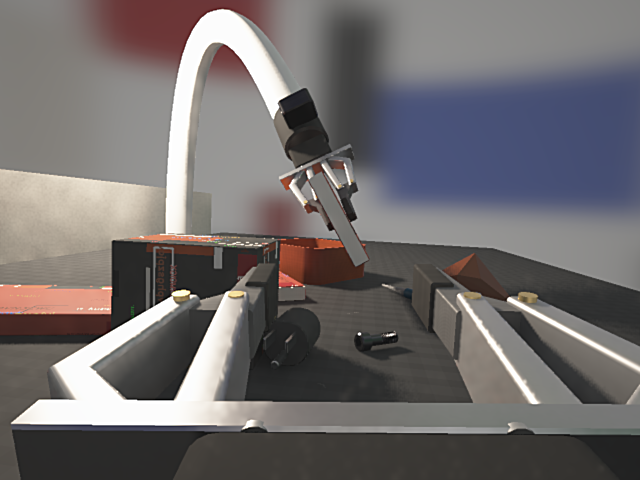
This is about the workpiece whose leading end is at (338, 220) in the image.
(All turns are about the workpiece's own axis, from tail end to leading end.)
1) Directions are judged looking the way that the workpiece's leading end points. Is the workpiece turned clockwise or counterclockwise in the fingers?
Clockwise
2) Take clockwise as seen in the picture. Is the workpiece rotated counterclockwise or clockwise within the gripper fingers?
Counterclockwise
